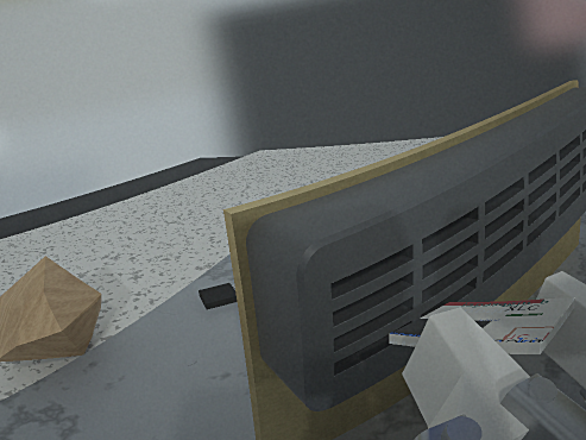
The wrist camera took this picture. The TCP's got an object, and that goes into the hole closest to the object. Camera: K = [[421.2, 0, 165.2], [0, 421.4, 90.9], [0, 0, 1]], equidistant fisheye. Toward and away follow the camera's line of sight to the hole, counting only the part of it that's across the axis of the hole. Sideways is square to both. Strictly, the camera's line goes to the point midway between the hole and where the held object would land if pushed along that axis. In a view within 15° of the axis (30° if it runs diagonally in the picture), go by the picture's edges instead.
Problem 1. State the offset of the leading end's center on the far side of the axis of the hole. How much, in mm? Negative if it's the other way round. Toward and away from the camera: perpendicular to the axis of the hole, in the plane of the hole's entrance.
0
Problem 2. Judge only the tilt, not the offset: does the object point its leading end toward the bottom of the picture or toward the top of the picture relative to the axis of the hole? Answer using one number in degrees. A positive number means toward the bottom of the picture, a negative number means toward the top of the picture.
18
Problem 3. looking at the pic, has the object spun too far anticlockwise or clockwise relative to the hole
clockwise
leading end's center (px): (421, 321)
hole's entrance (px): (376, 298)
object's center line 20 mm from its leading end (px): (504, 324)
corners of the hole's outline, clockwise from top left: (333, 312), (413, 271), (413, 285), (333, 327)
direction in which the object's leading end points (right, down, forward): [-0.38, 0.31, 0.87]
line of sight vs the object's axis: 57°
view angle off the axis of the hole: 49°
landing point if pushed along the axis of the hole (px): (376, 298)
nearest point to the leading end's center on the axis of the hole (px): (421, 321)
